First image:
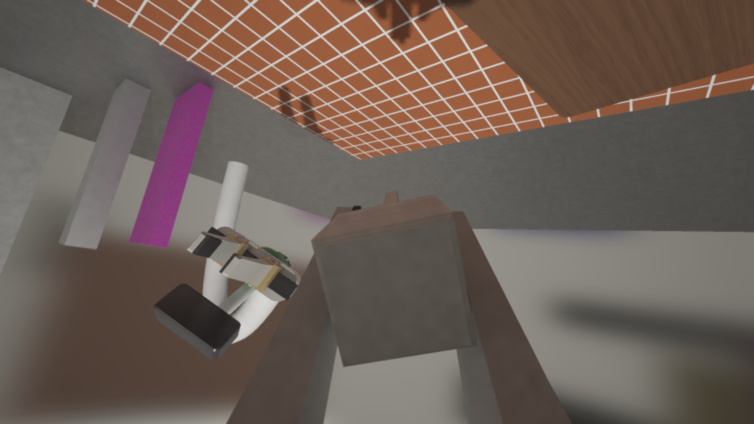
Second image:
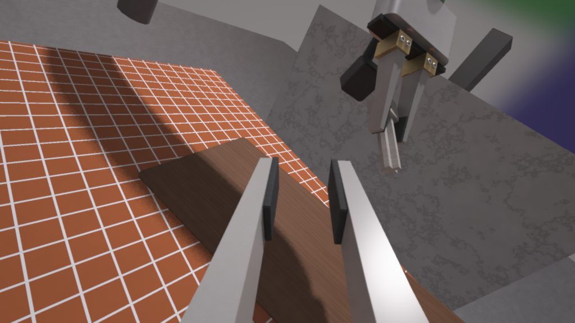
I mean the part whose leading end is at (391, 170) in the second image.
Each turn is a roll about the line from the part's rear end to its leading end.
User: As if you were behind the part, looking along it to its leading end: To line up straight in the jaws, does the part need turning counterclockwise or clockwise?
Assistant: Clockwise
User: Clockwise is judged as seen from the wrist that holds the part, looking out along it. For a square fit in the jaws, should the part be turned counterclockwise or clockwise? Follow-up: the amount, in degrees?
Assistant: Clockwise, 14 degrees
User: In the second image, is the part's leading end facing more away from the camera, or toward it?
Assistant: Toward
